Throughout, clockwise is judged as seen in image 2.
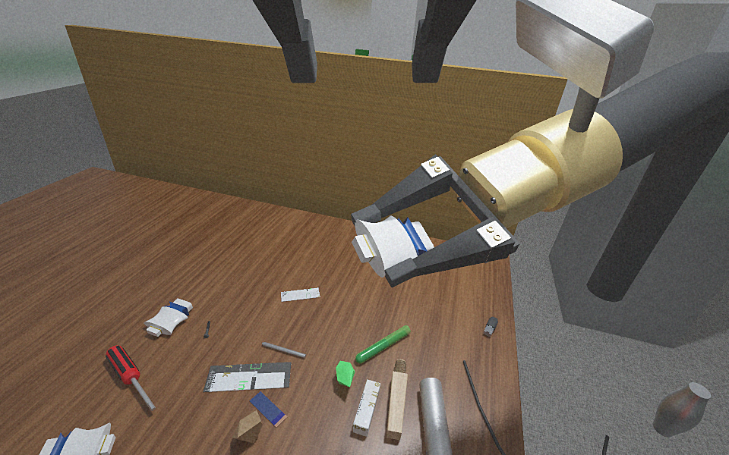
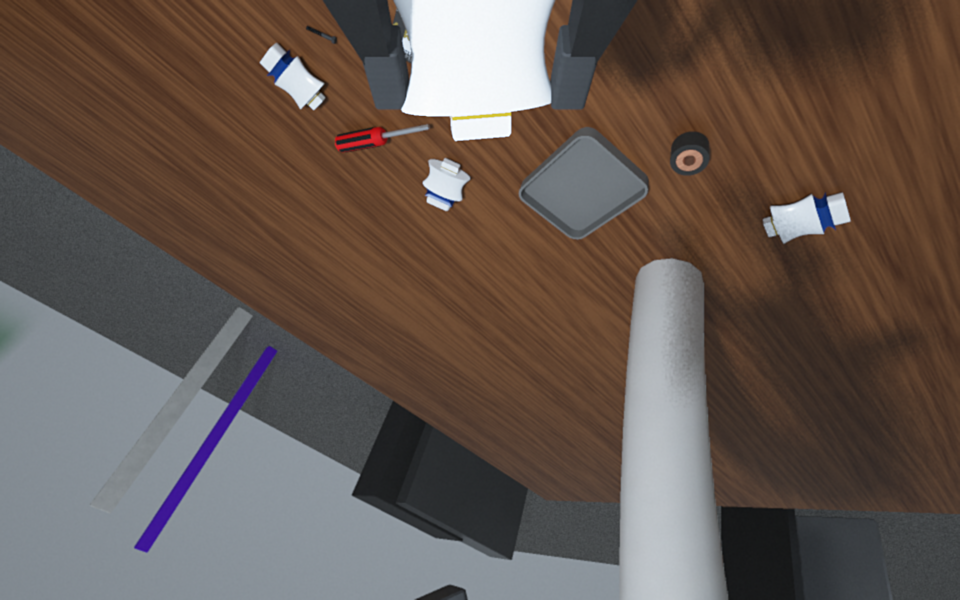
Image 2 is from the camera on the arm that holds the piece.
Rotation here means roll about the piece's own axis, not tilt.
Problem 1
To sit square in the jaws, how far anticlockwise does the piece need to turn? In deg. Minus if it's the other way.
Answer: -8
